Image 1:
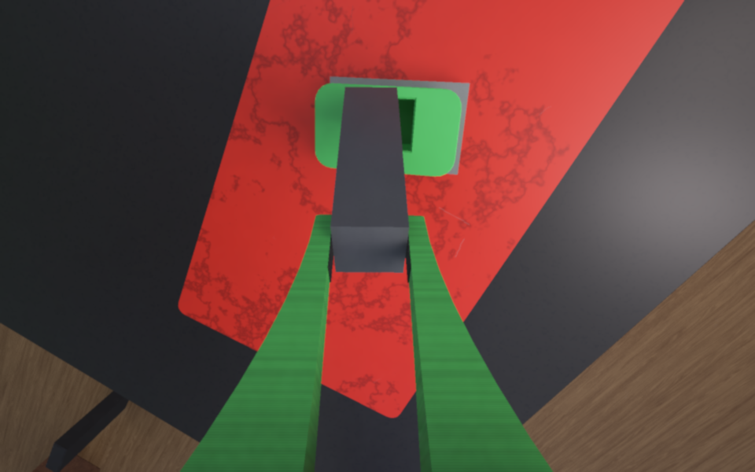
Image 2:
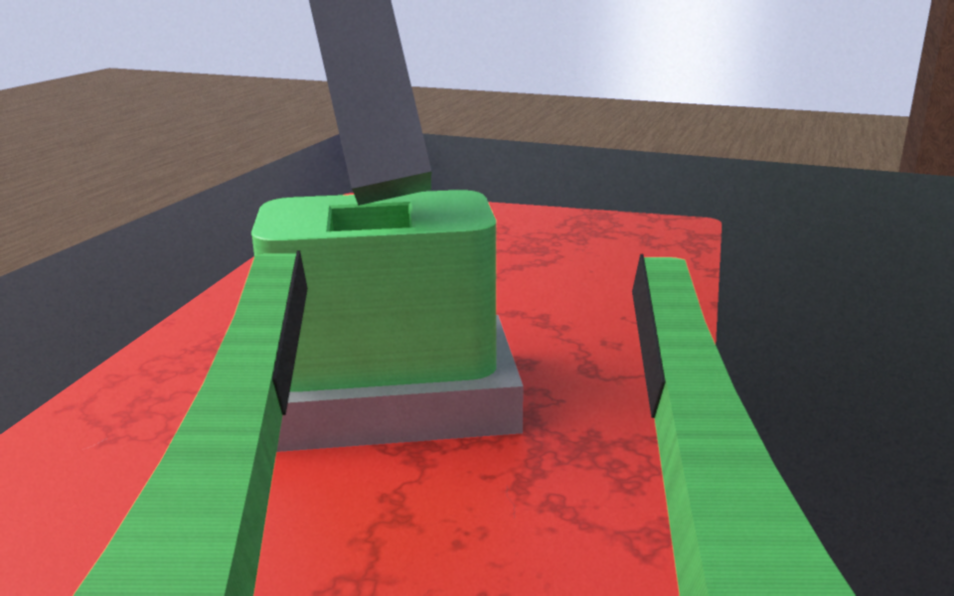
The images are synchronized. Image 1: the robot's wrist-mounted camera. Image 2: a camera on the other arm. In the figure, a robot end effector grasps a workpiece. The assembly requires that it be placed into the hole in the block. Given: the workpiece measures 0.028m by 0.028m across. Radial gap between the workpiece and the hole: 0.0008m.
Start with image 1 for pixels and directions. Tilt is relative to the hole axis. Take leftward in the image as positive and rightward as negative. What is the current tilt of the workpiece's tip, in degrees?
8°
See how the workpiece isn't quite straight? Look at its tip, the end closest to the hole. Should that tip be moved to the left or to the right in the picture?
Right
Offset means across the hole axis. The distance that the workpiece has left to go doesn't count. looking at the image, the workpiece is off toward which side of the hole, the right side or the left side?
the left side
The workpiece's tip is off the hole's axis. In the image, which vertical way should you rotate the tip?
Down
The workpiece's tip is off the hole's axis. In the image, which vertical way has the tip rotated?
Up
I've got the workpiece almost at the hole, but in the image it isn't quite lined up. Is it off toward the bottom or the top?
top
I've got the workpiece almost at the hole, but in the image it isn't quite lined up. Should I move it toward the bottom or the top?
bottom
